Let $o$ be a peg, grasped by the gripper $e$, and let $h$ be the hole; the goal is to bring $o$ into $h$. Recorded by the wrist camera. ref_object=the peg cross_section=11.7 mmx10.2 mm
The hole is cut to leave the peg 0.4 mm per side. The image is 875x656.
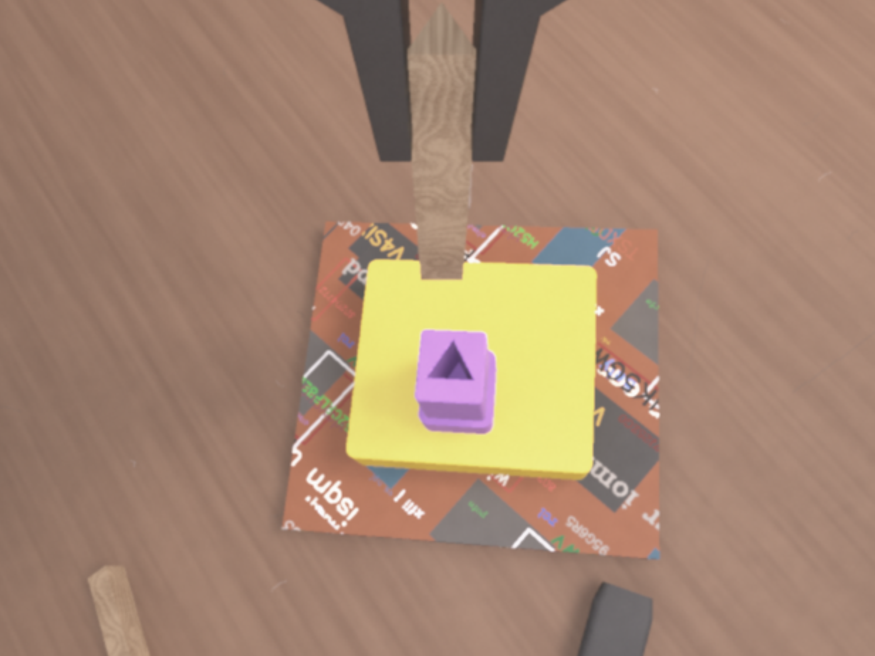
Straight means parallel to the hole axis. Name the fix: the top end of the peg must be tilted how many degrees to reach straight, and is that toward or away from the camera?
2 degrees away from the camera
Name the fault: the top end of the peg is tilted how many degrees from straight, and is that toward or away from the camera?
2 degrees toward the camera
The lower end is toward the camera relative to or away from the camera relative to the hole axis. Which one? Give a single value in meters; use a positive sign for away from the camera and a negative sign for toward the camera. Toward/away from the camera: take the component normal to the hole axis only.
+0.025
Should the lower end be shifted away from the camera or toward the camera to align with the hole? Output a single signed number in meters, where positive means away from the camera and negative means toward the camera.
-0.025
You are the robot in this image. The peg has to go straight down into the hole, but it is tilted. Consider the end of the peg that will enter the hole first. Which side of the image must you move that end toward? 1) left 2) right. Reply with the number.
2
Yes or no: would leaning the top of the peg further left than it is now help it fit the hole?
yes
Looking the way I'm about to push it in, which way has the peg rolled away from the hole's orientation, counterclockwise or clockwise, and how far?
Counterclockwise, 5°.
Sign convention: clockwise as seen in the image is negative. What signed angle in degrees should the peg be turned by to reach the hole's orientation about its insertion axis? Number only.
-5
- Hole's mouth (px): (450, 365)
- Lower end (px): (441, 269)
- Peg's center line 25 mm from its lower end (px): (441, 226)
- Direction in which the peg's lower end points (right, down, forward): [0.00, 0.28, 0.96]
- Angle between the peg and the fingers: 0°
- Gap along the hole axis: 0.008 m
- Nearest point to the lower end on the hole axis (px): (448, 356)
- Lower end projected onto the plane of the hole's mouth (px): (444, 280)
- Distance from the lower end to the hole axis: 0.026 m
